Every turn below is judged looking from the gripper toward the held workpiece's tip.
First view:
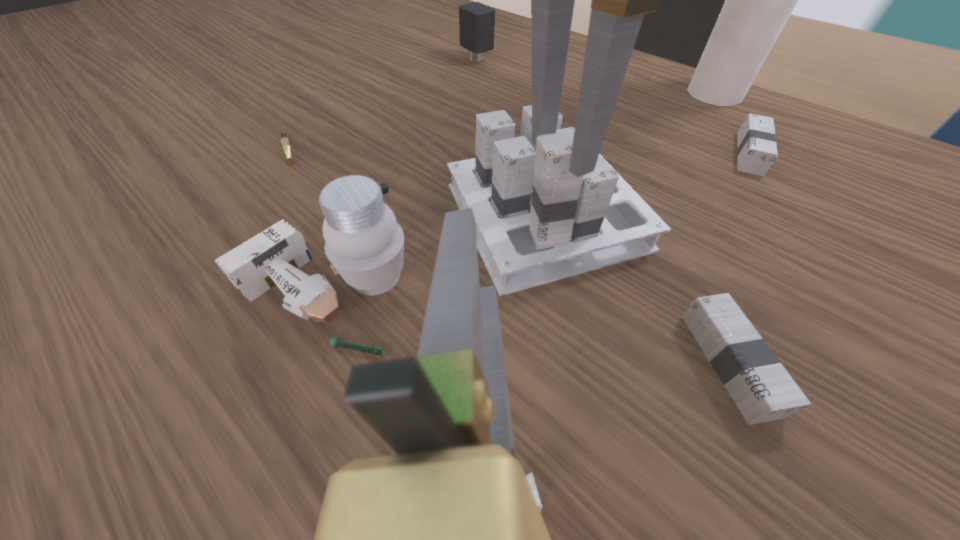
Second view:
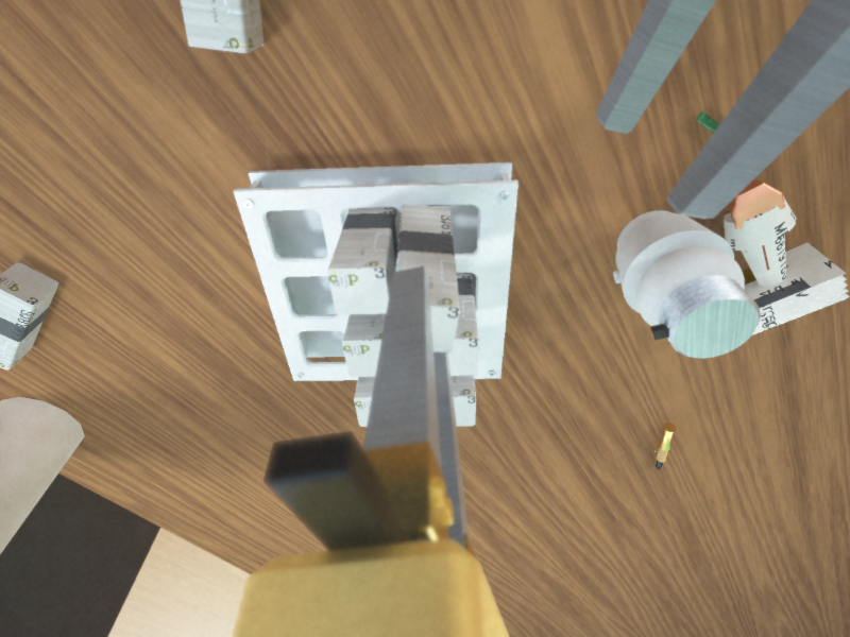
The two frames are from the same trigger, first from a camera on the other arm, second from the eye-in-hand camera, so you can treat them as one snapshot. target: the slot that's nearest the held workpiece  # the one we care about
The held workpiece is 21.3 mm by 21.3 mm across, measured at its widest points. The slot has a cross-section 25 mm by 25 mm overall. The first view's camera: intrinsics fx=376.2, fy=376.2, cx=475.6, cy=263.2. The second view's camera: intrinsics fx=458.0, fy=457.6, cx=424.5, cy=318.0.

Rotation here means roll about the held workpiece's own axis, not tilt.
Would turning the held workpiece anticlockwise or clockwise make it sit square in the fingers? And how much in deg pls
anticlockwise, 19°

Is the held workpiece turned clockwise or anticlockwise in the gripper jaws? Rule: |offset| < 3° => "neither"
clockwise
